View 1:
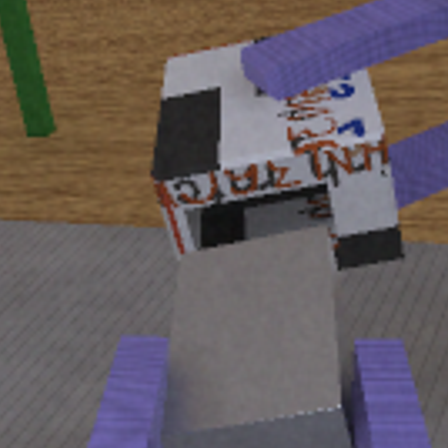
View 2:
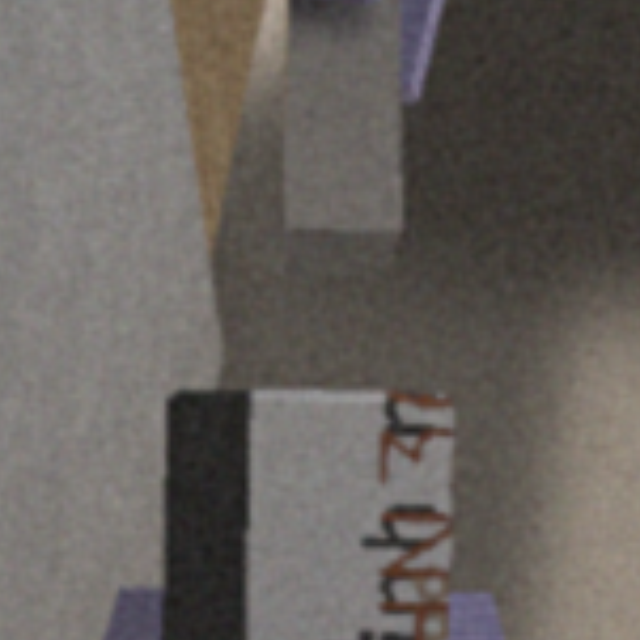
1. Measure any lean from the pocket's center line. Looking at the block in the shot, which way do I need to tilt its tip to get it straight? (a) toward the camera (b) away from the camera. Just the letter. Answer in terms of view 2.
b

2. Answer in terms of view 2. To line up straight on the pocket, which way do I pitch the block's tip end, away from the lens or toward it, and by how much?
Away from the lens, 2°

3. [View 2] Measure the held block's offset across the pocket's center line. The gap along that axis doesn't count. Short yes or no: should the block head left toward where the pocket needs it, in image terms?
Yes
